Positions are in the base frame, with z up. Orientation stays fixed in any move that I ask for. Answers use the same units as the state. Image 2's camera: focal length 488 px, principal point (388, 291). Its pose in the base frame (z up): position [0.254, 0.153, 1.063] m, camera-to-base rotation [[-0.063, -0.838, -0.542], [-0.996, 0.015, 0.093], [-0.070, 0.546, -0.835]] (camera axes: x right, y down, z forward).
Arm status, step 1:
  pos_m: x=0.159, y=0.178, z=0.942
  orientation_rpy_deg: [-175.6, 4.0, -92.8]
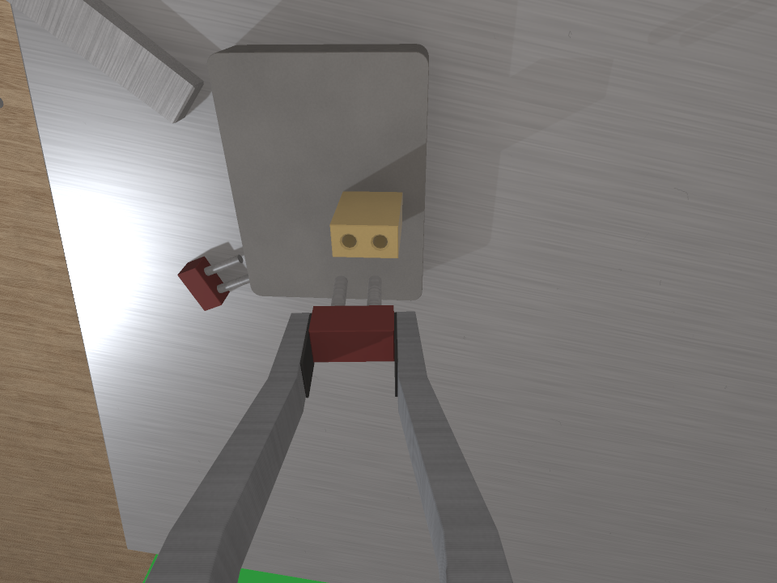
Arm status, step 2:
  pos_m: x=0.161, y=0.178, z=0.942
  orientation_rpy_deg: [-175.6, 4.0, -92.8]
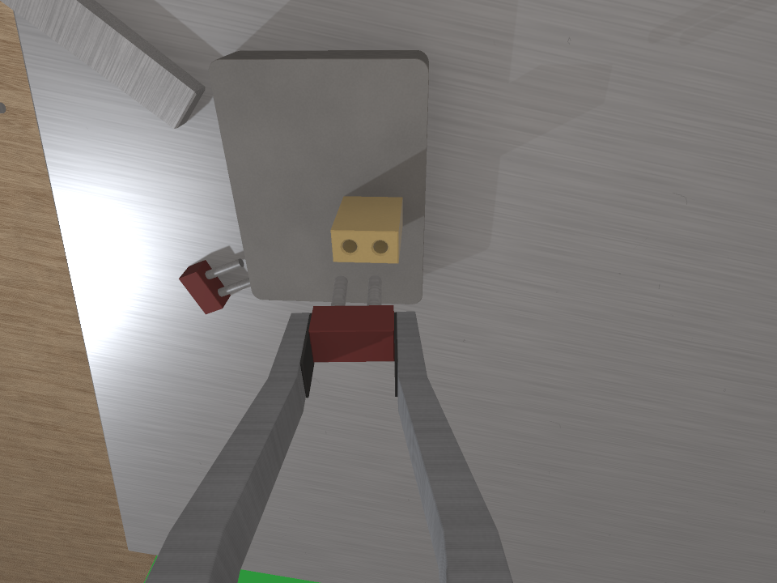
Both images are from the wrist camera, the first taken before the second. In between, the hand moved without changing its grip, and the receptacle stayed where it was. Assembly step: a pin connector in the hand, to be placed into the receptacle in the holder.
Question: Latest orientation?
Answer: [-175.6, 4.0, -92.8]
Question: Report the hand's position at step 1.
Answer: x=0.159, y=0.178, z=0.942
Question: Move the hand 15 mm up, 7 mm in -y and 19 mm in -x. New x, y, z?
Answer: x=0.142, y=0.171, z=0.957
